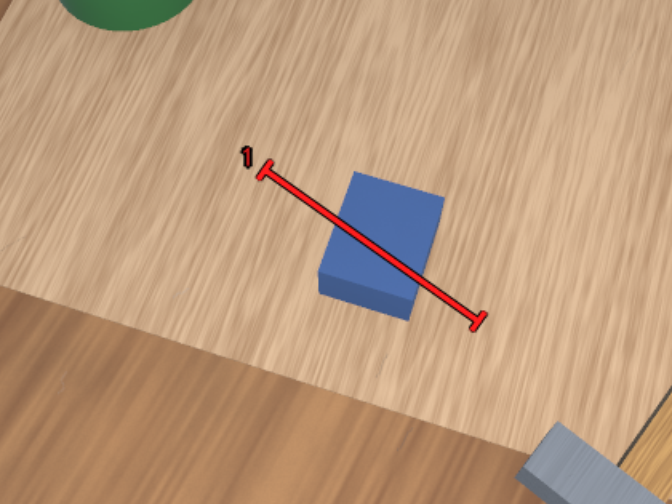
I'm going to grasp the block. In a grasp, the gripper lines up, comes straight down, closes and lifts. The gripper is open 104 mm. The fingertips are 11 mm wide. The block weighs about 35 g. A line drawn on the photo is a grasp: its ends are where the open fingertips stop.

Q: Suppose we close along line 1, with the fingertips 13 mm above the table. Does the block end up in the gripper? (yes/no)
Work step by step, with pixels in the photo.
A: Open fingertips: (264, 170) and (478, 321)
Way in: clear.
The fingers overlap it by 10 mm from their tips.
Width at the pads: 40 mm
Once gripped, the pads press on it about 15° from head-on.
Weight: about 35 g
Center of mass: (381, 246), 3 mm horizontally from the middle of where it's gripped
The pads can hold that.
Answer: yes
